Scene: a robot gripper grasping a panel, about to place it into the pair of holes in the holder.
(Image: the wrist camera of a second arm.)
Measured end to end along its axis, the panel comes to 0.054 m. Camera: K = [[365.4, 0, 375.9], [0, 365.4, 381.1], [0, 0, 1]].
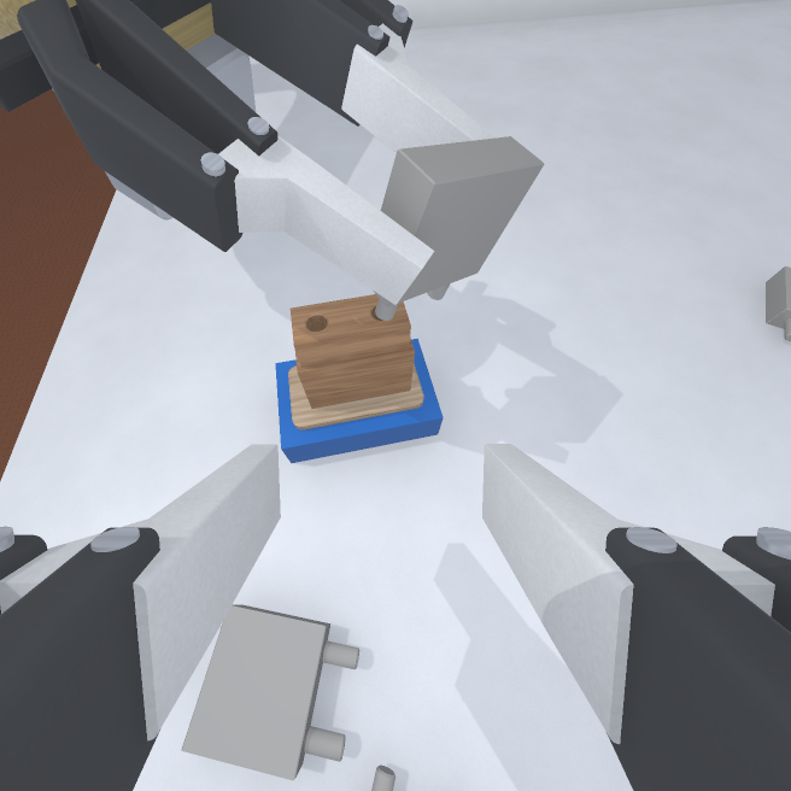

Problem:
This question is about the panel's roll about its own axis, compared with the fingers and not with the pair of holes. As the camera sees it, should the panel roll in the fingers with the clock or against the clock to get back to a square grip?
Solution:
against the clock
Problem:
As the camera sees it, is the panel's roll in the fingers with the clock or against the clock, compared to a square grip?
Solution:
with the clock
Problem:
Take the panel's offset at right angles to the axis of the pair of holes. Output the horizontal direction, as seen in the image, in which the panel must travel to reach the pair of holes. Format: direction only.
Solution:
left
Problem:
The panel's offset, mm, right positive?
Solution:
23 mm
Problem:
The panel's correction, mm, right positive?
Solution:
-23 mm
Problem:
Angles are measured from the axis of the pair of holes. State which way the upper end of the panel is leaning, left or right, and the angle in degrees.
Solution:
Right, 15 degrees
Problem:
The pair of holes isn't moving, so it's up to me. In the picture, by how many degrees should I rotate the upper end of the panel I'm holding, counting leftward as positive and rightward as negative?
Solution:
15°
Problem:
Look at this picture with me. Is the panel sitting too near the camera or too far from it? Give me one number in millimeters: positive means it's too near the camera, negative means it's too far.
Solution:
-1 mm
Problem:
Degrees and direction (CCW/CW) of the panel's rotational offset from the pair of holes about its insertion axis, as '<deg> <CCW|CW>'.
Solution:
25 CCW
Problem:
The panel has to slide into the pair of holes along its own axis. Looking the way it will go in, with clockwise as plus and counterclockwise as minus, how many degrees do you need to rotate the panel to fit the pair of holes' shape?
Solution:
+25°
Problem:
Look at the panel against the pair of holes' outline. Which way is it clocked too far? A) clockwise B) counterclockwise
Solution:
B
